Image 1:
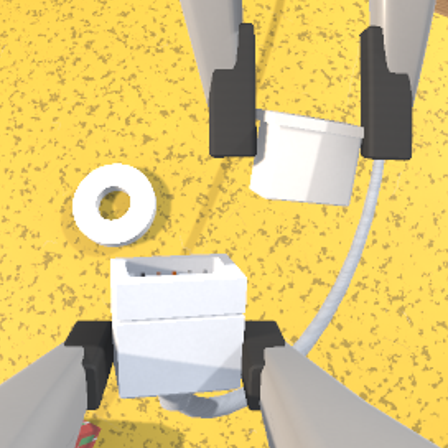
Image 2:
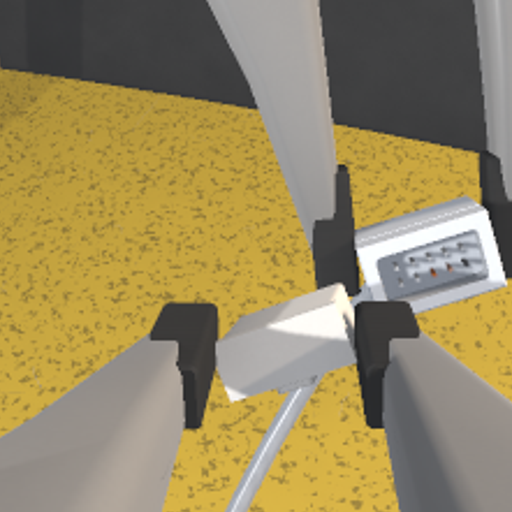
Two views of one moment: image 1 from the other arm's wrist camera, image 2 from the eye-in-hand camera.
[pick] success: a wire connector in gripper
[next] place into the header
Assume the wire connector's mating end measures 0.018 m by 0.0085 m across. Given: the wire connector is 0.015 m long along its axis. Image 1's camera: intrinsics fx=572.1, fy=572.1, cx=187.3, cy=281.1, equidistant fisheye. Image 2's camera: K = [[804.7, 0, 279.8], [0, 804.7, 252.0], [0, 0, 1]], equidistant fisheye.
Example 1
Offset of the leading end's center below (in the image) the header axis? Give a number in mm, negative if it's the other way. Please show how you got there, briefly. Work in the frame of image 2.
Leading end at x=298, y=324, header at x=433, y=268
Gap along the axis ≈ 12.8 mm
Pushed straight in, it lands at x=302, y=304
Its miss has a component of 38.2 px down in the image
Scale that way ≈ 5.66 px/mm
Offset = 38.2 / 5.66 = 6.7 mm
=> 6.7

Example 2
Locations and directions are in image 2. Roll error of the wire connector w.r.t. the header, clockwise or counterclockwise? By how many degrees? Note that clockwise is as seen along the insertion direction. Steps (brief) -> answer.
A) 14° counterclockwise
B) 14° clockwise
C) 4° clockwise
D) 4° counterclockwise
Across its leading end, its midline runs from x=289, y=299 to x=308, y=348
Matched to the header, that would run from x=290, y=299 to x=306, y=349
So it's rolled about 4° counterclockwise
=> D

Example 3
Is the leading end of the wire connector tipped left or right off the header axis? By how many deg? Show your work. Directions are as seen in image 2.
Leading end at x=298, y=324
10 mm back along its center line: x=287, y=343
If it were straight, that would be at x=295, y=342
The difference has a component of 7.3 px left
At about 6.82 px/mm, that's 7.3 / 6.82 = 1.1 mm
Its back end leans asin(1.1 / 10) = 6° that way, so its leading end points right
=> 6° right

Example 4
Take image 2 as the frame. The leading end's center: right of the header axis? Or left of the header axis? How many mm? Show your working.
Leading end at x=298, y=324, header at x=433, y=268
Gap along the axis ≈ 12.8 mm
Pushed straight in, it lands at x=302, y=304
Its miss has a component of 130.0 px left
Scale that way ≈ 5.78 px/mm
Offset = 130.0 / 5.78 = 22.5 mm
=> 22.5 mm left

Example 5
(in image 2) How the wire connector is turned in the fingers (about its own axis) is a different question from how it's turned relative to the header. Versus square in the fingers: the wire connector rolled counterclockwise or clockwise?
counterclockwise
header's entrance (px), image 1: x=175, y=266
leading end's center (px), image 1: x=299, y=198
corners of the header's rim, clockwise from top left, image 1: x=123, y=261, x=218, y=257, x=230, y=272, x=128, y=277
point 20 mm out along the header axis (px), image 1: x=177, y=159
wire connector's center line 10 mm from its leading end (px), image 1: x=308, y=146
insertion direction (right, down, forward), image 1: [-0.02, 0.94, 0.35]
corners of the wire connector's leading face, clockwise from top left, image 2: x=237, y=317, x=342, y=281, x=361, y=331, x=257, y=365
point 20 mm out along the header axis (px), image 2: x=448, y=295
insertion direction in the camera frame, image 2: [0.07, -0.18, 0.98]
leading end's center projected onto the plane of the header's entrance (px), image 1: x=294, y=262

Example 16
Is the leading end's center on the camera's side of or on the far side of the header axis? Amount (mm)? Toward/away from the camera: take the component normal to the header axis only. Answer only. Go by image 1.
6.3 mm to the far side

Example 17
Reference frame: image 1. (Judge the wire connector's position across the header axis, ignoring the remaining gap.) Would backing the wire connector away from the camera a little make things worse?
Yes

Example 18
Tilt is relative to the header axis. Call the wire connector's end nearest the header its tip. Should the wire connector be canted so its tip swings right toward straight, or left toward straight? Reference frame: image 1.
Right
